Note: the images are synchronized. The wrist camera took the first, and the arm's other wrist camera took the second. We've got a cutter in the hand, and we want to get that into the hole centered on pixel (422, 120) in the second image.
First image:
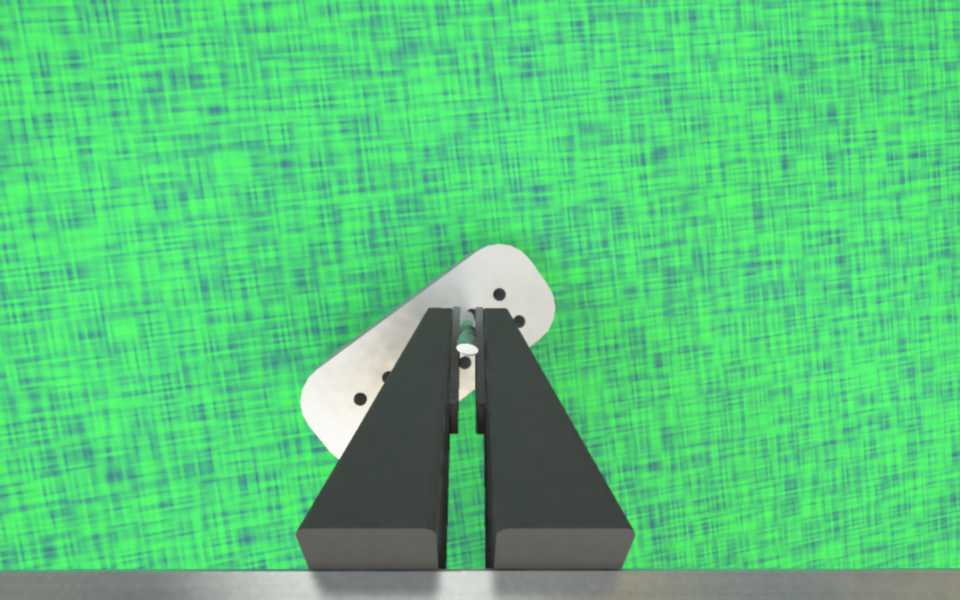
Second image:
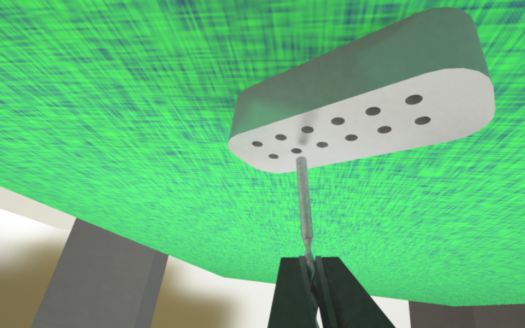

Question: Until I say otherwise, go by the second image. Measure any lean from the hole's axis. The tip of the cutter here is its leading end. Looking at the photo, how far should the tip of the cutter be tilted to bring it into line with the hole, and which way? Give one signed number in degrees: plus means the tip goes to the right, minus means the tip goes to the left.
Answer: 7.3°

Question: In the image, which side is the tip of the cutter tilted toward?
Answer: Left

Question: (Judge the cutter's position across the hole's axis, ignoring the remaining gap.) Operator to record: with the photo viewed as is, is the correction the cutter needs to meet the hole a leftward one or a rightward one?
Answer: Rightward

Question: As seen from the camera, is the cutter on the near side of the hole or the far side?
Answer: far

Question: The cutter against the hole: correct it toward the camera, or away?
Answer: toward the camera
